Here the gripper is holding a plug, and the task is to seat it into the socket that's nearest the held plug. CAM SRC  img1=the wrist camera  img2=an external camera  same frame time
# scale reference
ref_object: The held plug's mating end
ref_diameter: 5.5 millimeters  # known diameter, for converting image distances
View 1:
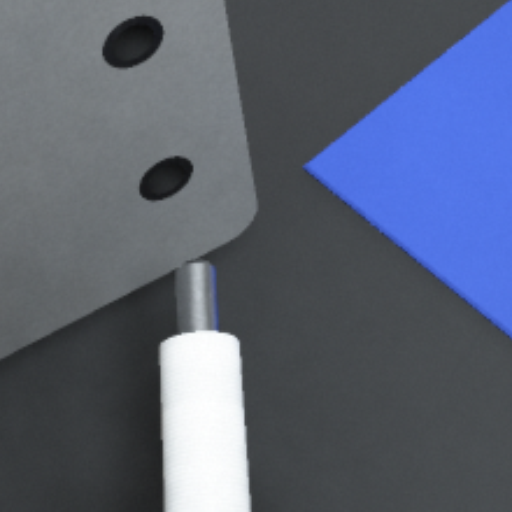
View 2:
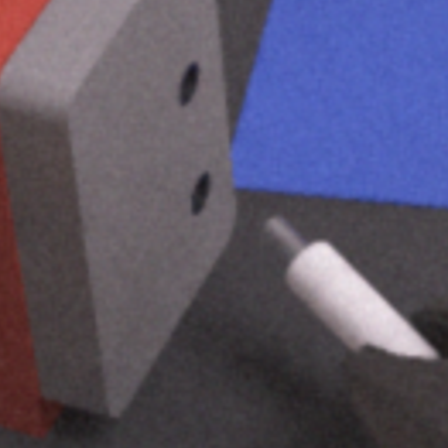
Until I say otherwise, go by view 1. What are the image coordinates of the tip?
[195, 265]
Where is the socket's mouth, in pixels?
[166, 178]
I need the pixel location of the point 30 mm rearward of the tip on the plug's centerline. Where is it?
[207, 500]
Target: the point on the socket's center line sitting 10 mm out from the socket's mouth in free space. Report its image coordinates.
[196, 228]
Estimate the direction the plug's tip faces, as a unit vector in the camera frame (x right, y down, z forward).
[-0.07, -0.81, 0.58]
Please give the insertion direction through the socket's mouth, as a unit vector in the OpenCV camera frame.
[-0.47, -0.57, 0.67]
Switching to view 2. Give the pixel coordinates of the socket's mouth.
[200, 193]
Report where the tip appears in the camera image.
[268, 224]
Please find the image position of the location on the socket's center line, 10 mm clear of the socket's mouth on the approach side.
[249, 207]
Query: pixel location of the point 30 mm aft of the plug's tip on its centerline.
[374, 331]
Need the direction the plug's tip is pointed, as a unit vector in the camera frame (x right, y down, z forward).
[-0.67, -0.64, 0.39]
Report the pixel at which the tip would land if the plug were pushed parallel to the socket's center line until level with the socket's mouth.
[194, 203]
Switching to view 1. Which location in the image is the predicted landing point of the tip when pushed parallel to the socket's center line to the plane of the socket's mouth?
[148, 187]
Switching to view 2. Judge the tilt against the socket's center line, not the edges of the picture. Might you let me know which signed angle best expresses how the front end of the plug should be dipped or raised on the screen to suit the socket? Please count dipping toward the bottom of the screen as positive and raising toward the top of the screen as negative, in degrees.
+27°
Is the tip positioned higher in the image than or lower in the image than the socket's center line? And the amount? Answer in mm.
Lower, 2.2 mm
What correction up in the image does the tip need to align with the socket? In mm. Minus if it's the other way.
2.2
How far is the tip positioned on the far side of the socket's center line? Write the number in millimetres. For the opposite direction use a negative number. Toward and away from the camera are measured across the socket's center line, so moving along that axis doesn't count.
-1.8
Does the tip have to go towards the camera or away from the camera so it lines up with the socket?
Away
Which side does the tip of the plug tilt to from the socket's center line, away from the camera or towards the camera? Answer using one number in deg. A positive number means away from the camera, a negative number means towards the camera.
7
